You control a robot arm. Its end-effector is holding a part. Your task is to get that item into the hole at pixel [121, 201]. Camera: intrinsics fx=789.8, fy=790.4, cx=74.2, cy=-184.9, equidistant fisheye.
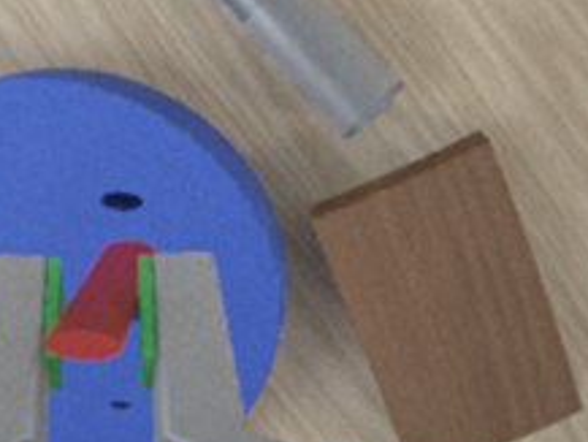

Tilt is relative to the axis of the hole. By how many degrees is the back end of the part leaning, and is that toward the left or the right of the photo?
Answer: 8.5°, toward the right.
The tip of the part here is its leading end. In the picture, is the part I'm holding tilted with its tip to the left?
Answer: Yes
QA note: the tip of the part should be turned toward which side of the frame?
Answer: Right
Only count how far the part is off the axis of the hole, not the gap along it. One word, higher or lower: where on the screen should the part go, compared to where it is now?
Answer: higher
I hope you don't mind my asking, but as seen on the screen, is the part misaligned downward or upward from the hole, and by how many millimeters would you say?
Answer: Downward, 1.0 mm
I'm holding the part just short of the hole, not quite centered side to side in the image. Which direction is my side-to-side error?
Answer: Rightward.
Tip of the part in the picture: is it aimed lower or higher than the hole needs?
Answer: lower
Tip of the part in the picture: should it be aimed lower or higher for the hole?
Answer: higher
